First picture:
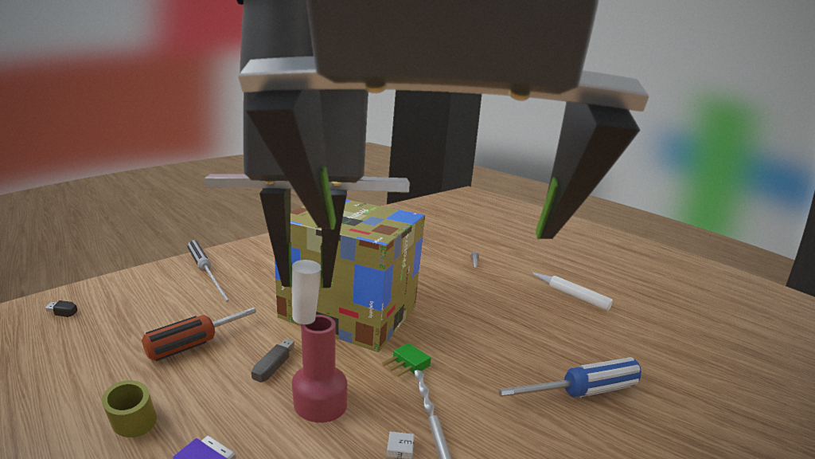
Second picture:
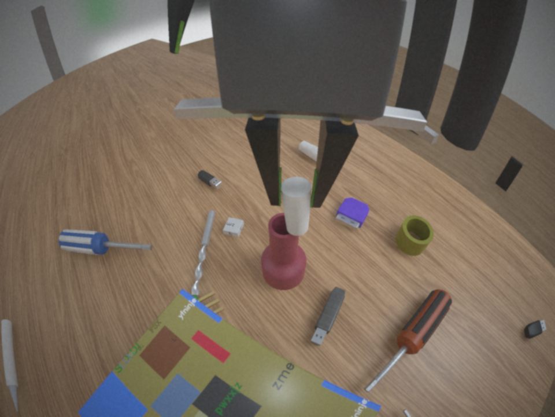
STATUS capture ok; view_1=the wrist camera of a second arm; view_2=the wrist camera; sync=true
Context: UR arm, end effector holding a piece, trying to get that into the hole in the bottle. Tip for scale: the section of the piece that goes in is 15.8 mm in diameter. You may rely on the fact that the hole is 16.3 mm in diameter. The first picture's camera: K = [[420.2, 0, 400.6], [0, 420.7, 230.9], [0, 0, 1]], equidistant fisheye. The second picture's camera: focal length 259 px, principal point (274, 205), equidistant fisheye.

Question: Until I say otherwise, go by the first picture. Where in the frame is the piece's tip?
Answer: (303, 317)

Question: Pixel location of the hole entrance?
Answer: (318, 323)

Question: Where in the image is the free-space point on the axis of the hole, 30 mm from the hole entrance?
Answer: (317, 279)

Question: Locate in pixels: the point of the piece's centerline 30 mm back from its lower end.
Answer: (306, 274)

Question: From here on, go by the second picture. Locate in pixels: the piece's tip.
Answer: (297, 227)

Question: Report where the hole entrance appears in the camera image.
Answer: (284, 224)

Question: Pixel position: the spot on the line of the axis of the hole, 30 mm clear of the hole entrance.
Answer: (284, 193)

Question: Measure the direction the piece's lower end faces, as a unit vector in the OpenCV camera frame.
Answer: [0.09, 0.69, 0.72]

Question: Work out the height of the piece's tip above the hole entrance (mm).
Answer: 2 mm

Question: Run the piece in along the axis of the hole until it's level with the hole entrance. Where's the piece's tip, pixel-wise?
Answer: (297, 229)

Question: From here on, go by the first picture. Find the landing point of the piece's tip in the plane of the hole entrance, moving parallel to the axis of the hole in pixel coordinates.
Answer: (304, 320)

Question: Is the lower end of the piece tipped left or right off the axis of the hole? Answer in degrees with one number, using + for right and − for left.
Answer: -4

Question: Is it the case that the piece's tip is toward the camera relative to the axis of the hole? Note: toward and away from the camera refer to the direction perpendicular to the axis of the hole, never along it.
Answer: No

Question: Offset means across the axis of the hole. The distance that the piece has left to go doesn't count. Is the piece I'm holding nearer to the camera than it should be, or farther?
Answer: It's farther than it should be.
